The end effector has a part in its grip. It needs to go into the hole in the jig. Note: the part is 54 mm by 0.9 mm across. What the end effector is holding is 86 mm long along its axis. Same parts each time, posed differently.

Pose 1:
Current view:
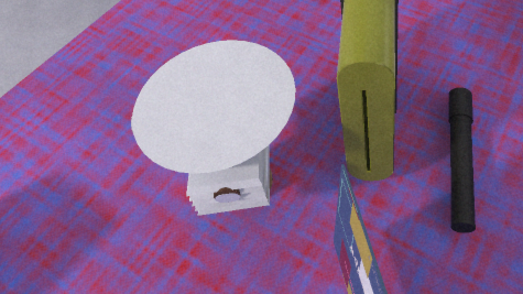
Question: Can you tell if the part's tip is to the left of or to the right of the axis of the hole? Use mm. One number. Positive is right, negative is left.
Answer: -8.6
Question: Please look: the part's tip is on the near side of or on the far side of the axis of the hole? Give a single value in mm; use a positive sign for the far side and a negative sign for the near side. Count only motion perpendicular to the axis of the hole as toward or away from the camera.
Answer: 0.0
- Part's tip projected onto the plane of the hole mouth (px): (343, 133)

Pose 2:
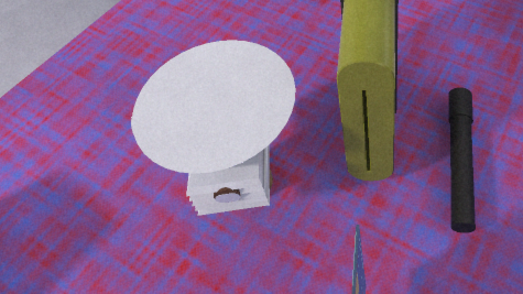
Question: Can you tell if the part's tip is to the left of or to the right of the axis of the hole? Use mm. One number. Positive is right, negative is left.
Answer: 0.0
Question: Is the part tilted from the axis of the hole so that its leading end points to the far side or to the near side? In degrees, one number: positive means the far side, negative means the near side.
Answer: -2
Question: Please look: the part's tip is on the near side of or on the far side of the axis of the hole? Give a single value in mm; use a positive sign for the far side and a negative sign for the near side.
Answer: 0.1
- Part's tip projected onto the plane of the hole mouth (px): (366, 135)

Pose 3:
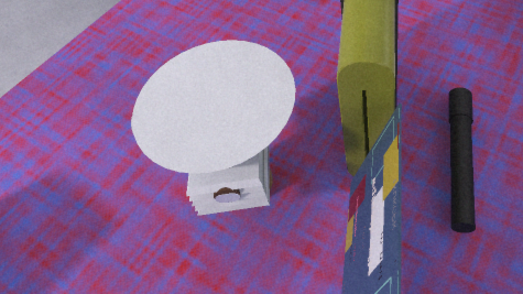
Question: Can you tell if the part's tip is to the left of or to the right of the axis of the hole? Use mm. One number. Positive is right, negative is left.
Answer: 2.8
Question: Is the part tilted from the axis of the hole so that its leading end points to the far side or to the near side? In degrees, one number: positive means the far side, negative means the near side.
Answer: 3
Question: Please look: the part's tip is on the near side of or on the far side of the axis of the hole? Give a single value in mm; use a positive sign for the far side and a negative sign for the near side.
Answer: 0.8
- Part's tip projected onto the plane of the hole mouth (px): (374, 136)

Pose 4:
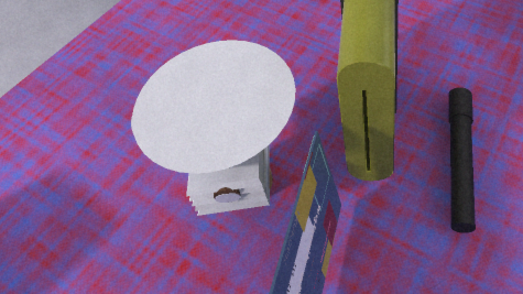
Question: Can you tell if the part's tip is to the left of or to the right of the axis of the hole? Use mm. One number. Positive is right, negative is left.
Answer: -12.7
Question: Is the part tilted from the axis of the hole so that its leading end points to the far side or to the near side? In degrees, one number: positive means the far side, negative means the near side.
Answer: -1
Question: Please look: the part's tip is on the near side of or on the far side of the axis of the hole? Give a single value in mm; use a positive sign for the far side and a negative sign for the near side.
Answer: 9.3
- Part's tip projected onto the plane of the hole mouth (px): (332, 146)
